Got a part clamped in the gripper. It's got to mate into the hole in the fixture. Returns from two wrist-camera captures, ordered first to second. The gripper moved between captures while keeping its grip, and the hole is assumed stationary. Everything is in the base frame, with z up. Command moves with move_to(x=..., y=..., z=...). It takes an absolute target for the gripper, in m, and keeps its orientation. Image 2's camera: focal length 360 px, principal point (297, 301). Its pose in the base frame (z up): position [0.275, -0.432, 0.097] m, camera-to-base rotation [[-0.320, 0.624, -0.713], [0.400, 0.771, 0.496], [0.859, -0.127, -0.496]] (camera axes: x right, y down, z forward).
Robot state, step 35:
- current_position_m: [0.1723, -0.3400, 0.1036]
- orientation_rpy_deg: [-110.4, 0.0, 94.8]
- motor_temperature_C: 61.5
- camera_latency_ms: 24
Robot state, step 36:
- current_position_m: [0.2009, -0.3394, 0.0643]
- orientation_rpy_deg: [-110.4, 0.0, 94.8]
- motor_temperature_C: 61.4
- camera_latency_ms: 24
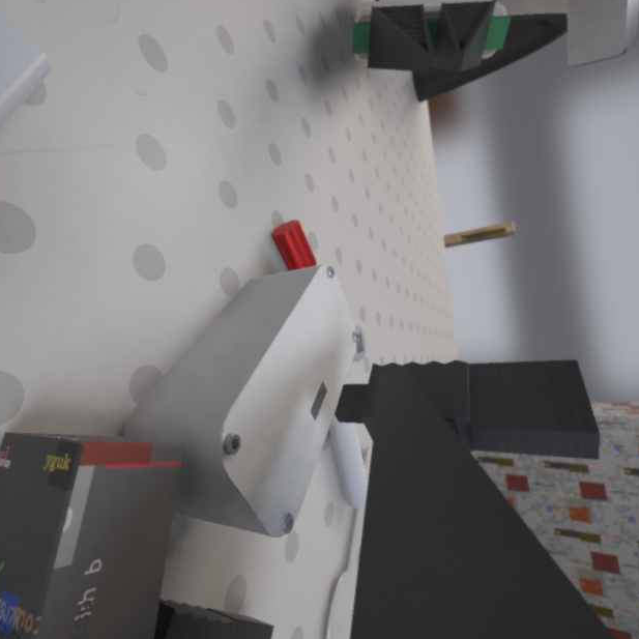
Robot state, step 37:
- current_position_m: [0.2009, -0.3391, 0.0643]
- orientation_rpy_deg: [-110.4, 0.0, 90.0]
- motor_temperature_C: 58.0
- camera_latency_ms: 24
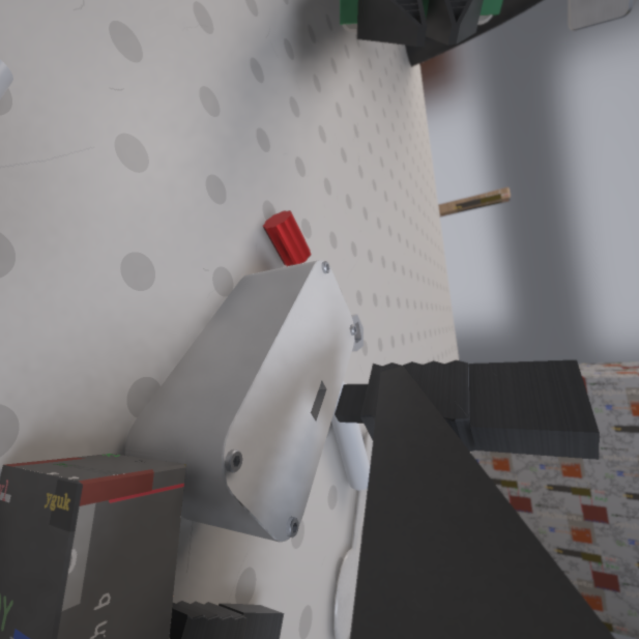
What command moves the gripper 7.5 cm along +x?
move_to(x=0.2759, y=-0.3391, z=0.0643)

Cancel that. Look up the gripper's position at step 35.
[0.1723, -0.3400, 0.1036]
